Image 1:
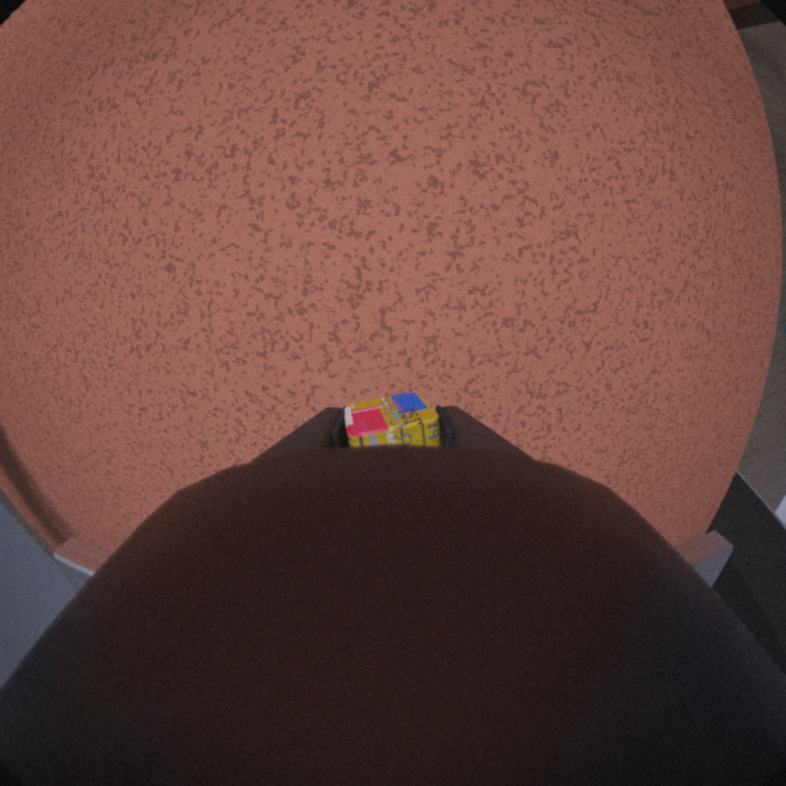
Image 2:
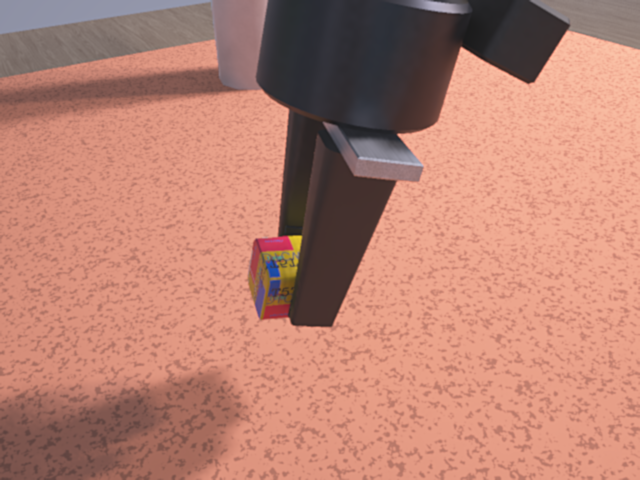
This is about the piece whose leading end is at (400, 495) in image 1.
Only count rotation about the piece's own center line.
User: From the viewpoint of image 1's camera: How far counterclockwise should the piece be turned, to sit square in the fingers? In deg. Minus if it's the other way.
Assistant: -10
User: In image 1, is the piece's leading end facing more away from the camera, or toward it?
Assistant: Away
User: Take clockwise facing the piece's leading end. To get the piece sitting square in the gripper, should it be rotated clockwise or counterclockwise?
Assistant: Counterclockwise
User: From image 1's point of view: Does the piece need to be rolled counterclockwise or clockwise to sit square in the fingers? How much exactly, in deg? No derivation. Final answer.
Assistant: Clockwise, 10°
